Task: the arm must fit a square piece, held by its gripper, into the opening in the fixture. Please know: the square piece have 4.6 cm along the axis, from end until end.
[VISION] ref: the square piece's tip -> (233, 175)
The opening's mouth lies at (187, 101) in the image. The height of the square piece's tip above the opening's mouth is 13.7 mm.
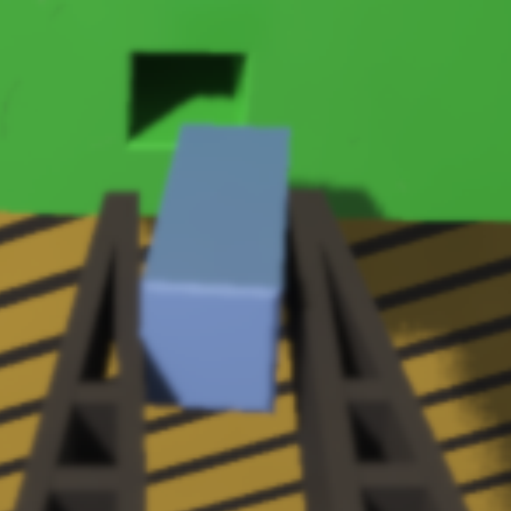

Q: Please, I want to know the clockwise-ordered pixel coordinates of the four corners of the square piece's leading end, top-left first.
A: (187, 127), (284, 131), (279, 222), (184, 218)

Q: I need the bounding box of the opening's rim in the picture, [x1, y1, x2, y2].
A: [129, 54, 248, 147]

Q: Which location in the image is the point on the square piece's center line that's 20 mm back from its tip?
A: (224, 240)

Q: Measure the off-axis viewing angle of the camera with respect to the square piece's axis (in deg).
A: 19

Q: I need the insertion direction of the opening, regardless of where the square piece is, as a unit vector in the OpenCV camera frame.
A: [-0.01, -0.65, 0.76]

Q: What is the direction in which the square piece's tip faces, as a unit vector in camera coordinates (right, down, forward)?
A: [0.10, -0.36, 0.93]

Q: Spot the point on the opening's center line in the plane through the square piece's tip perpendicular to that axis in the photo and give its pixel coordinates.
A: (192, 175)

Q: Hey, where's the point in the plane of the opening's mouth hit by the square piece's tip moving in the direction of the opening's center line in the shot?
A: (227, 101)

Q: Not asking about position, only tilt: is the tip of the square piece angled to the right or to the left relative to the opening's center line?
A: Right

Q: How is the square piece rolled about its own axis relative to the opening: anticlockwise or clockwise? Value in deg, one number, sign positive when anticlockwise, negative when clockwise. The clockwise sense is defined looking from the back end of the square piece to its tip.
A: 2

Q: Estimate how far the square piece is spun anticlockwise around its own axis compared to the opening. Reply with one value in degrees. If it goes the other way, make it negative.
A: 2

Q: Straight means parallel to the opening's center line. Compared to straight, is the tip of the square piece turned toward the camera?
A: No

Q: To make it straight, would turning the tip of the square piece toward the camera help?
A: Yes
